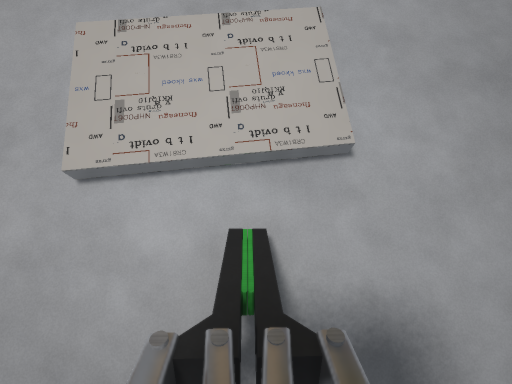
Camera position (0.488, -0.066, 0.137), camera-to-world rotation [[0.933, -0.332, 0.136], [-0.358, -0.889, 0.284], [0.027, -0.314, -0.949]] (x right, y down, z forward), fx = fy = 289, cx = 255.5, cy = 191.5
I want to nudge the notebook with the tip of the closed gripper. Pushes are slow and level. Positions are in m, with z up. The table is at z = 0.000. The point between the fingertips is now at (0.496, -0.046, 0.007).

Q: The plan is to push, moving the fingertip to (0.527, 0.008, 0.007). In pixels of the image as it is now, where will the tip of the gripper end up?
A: (268, 119)

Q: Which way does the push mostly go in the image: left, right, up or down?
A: up

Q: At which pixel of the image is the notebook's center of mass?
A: (208, 86)

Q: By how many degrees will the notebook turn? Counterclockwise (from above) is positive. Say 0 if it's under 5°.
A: 14

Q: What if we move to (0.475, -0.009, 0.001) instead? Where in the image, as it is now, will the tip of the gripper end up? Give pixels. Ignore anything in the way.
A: (184, 186)

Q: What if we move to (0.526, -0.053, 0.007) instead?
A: (315, 230)
